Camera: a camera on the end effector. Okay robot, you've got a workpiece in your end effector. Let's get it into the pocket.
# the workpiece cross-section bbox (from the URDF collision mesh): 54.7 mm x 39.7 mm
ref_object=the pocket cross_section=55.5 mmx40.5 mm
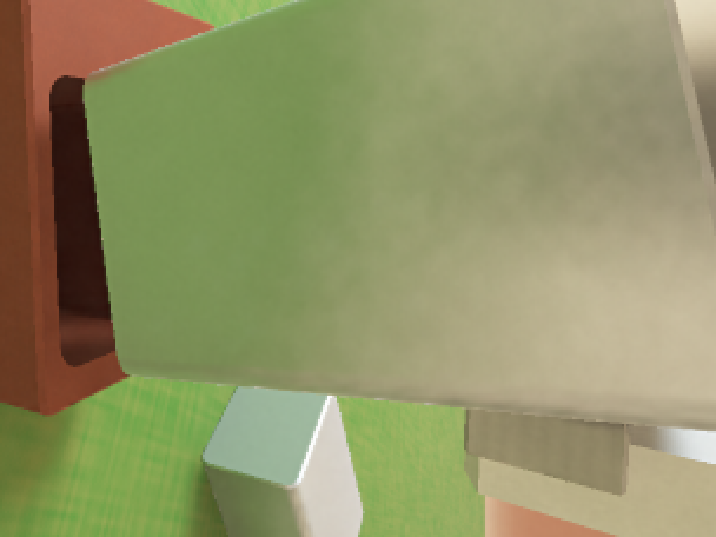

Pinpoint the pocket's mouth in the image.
(120, 214)
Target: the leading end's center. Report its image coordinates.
(163, 213)
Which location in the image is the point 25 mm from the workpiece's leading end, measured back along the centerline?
(280, 198)
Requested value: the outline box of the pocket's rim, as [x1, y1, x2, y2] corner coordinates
[48, 72, 176, 374]
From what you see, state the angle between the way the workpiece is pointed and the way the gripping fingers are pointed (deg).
12.7
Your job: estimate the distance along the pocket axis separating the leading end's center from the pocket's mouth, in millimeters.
10.9
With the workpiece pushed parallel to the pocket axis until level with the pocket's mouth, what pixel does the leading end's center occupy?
(119, 213)
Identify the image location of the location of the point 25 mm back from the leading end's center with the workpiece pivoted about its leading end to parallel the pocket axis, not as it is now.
(284, 214)
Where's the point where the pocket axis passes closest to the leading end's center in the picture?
(163, 214)
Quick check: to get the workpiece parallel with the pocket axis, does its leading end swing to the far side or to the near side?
near side
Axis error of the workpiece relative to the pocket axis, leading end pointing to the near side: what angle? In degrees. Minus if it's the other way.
-3.5
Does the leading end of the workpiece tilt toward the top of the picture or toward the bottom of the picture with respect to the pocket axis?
down
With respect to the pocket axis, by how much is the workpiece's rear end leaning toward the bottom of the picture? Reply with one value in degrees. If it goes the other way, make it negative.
-6.1
